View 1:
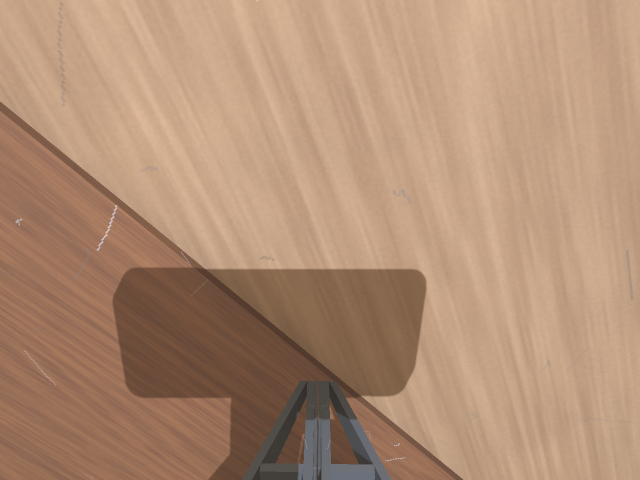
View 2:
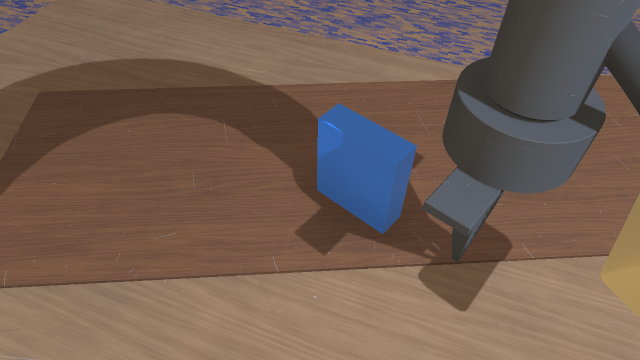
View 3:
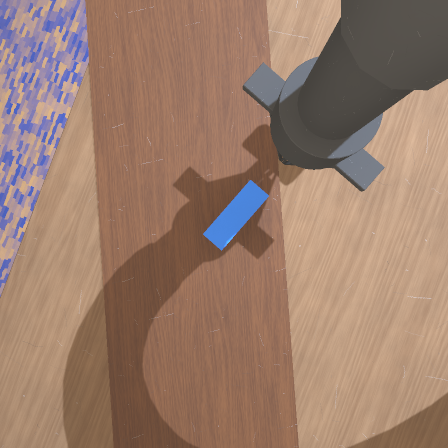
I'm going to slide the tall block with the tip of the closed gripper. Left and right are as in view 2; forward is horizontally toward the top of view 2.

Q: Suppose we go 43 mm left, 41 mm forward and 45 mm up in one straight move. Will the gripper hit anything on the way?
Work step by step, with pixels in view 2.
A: Path of the gripper's tip: [457, 256] to [392, 161]
Height above the table: 11 mm to 56 mm
After 58 mm, a finger hits the tall block at [408, 153].
Answer: Yes
